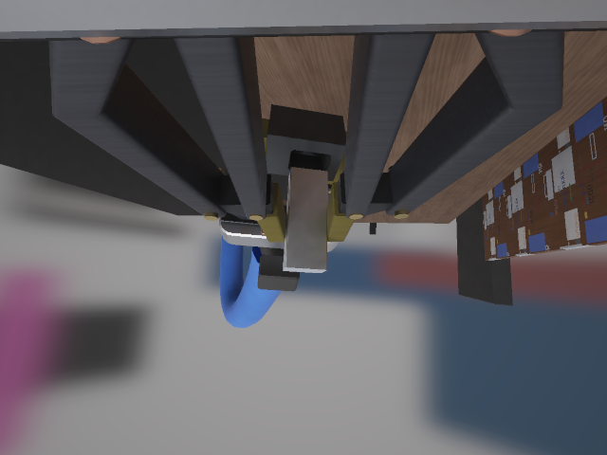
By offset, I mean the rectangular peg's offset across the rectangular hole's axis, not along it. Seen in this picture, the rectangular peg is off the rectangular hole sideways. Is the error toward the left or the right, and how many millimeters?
Toward the left, 1 mm
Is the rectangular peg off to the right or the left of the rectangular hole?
It's off to the left.
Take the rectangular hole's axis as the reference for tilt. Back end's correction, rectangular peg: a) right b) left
a
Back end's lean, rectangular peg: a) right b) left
b
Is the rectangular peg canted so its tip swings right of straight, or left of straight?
Right
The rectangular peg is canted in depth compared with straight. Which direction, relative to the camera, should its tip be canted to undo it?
Away from the camera
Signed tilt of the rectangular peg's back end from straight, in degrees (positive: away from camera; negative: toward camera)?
+15°
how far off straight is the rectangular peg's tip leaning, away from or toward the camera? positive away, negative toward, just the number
-15°
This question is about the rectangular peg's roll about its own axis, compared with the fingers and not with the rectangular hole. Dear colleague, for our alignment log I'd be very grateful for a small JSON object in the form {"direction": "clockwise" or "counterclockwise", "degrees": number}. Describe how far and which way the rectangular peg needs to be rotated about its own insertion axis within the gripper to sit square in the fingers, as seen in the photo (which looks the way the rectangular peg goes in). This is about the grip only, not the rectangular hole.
{"direction": "counterclockwise", "degrees": 10}
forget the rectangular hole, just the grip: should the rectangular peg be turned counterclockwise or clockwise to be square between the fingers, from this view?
counterclockwise
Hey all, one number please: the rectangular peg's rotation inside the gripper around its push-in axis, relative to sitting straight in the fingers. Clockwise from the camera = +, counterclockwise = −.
10°
